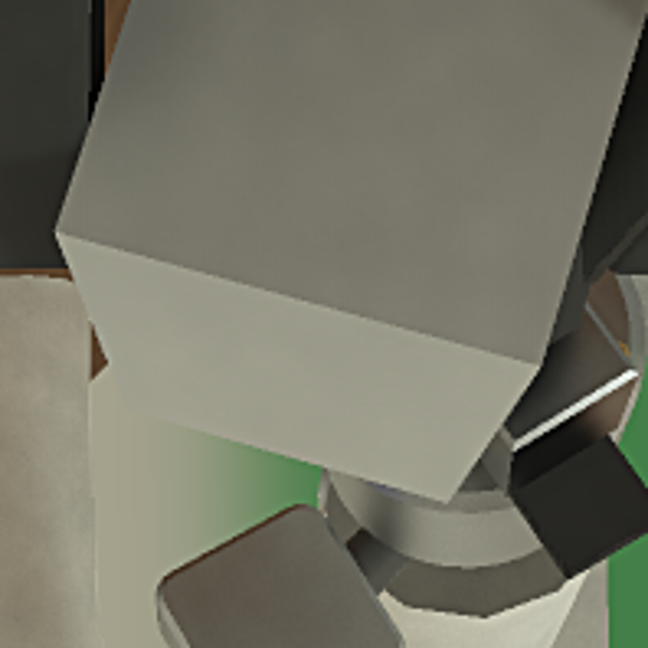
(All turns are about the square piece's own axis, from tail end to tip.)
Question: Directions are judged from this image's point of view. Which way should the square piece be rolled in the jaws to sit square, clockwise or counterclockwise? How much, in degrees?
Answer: counterclockwise, 17 degrees
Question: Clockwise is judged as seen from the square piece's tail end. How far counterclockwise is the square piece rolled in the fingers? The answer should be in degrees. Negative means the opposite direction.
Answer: -17
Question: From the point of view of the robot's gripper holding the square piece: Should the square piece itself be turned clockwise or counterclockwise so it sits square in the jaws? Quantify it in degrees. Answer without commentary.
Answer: counterclockwise, 17 degrees
